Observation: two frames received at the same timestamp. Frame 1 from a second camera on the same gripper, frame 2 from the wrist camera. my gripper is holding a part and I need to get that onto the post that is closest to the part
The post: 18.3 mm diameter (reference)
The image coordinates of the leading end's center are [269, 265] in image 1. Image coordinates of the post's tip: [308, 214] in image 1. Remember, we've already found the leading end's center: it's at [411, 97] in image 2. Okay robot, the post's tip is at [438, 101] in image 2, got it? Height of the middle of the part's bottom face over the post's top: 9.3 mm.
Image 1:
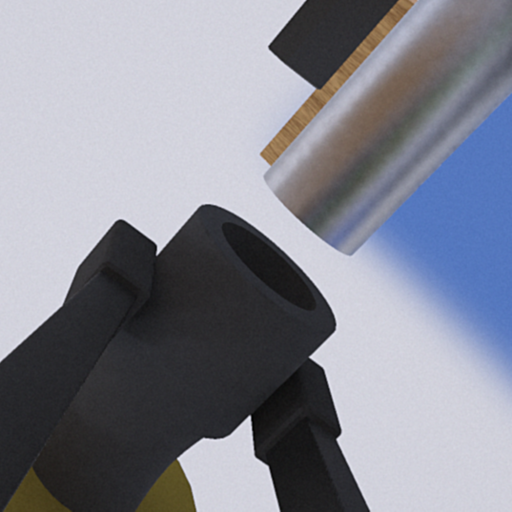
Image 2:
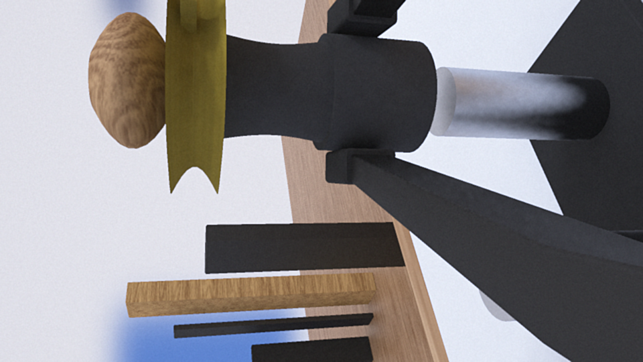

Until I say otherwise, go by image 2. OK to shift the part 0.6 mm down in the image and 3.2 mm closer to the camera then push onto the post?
No. That move goes the wrong way. Shift the part 0.6 mm down in the image and 3.2 mm farther from the camera. Then push it straight on.
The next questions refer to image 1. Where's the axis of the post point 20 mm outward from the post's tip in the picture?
[224, 304]
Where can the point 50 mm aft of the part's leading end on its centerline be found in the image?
[78, 468]
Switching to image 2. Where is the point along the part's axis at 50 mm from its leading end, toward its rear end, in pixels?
[211, 86]
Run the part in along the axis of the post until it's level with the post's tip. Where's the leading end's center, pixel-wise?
[444, 99]
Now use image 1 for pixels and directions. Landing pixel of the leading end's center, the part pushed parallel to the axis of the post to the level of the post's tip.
[310, 221]
